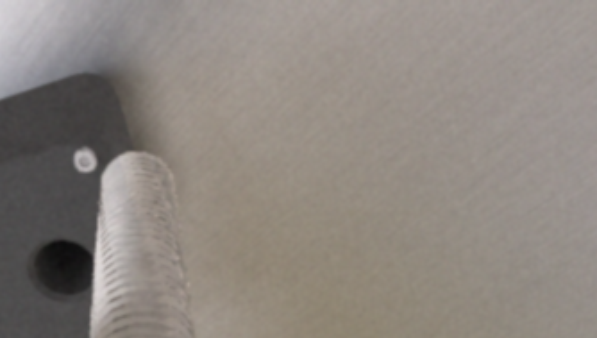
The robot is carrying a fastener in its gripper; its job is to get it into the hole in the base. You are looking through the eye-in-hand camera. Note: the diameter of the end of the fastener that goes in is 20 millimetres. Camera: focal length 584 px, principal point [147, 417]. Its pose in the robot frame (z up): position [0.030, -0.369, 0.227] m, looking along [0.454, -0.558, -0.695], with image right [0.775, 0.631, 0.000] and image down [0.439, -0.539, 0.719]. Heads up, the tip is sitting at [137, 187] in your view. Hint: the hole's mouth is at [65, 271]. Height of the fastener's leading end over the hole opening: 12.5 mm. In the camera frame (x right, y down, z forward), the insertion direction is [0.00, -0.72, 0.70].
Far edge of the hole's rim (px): [63, 298]
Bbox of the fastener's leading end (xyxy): [103, 153, 171, 219]
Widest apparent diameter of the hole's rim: 64 px
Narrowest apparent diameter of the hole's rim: 54 px
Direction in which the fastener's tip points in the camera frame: [-0.03, -0.72, 0.69]
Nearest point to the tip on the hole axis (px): [61, 294]
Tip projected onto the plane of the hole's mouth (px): [138, 167]
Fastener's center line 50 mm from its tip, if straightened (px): [134, 296]

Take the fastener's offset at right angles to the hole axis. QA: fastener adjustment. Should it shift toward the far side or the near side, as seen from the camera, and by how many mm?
Far side, 37 mm

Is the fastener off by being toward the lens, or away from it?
Toward the lens, 37 mm.

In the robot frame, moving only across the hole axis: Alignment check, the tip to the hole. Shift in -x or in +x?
+x

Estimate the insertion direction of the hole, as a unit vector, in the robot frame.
[0.00, 0.00, -1.00]

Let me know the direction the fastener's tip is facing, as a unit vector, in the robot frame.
[-0.02, -0.02, -1.00]

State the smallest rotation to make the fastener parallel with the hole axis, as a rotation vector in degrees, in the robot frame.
[1, -1, 0]

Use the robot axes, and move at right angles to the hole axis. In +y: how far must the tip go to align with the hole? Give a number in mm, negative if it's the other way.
-41

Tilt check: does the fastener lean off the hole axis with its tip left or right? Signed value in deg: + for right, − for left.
-2
